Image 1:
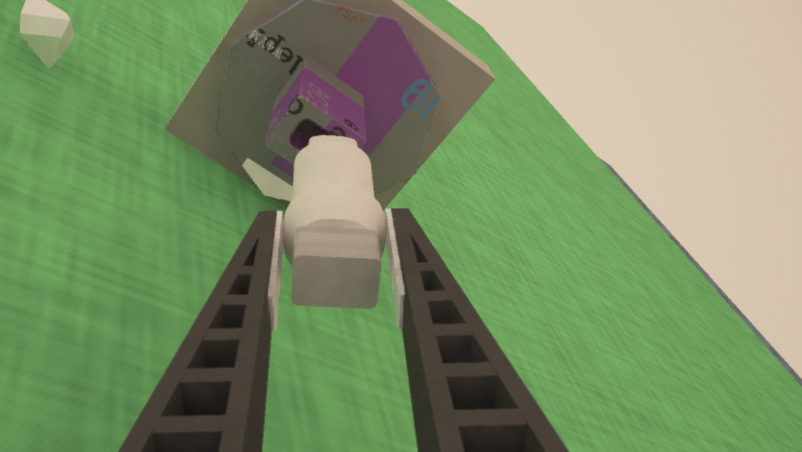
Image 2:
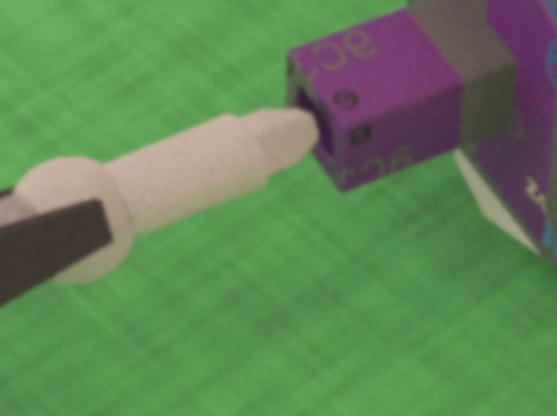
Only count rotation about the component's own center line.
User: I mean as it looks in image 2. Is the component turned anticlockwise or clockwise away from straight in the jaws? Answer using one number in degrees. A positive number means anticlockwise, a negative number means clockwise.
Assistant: -5

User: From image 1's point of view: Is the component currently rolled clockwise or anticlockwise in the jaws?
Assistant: Clockwise

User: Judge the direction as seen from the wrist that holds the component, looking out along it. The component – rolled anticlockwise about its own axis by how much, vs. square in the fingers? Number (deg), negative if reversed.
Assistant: -5
